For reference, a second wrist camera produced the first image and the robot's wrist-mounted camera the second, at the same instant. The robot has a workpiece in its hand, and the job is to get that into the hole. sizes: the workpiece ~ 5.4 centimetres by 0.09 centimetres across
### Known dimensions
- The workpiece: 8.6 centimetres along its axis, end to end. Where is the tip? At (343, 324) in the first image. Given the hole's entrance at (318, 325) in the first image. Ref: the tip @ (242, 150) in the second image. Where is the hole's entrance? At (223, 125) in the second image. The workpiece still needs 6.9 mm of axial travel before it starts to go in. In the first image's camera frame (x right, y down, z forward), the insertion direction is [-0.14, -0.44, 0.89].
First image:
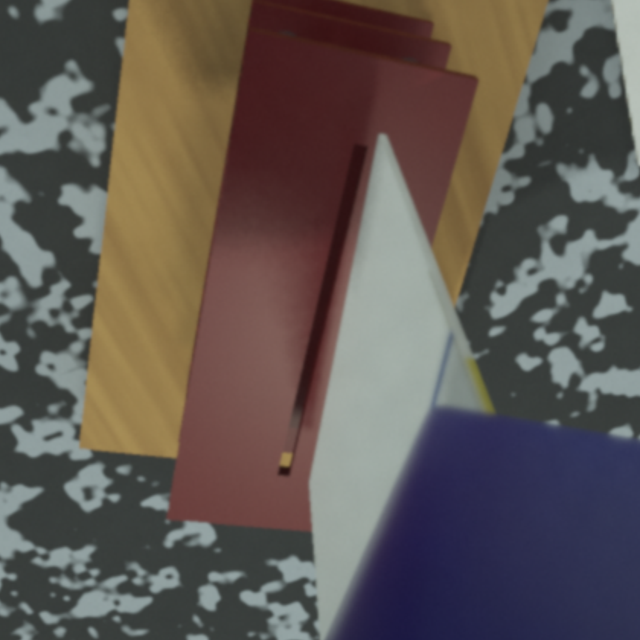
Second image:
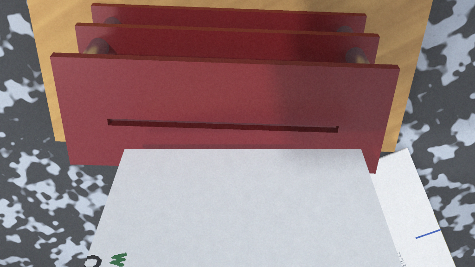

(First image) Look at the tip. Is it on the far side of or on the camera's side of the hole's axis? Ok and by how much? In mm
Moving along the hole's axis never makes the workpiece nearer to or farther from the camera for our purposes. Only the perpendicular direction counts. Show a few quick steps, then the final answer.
The first image: tip at (343, 324), hole at (318, 325)
The second image: tip at (242, 150), hole at (223, 125)
Let g be the gap along the axis, d the offset away from the first image's camera, and s the offset to the right in the first image
s ≈ 3.4 mm
In the first image it looks 0.2 mm out along the axis: 0.52 g + 0.85 d - 0.02 s = 0.2
In the second image it looks 4.7 mm across the axis (right is positive): -0.94 d + 0.33 s = 4.7
Solving: g = 6.7 mm, d = -3.8 mm
Answer: camera's side, 3.8 mm
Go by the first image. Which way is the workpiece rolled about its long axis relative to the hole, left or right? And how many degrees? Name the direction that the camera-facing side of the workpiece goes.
left, 2 degrees
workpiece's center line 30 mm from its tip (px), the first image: (368, 476)
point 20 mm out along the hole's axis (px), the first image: (326, 410)
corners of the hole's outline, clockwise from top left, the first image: (353, 147), (367, 149), (290, 474), (277, 472)
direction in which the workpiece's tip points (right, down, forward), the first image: [-0.15, -0.44, 0.89]
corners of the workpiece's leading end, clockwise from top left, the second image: (130, 148), (354, 148), (354, 151), (131, 151)
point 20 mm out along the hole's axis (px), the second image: (220, 177)
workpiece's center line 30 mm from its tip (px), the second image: (242, 248)
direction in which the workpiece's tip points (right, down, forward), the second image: [0.00, -0.55, 0.83]
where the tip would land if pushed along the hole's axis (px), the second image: (242, 133)
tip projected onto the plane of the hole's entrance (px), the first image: (340, 298)
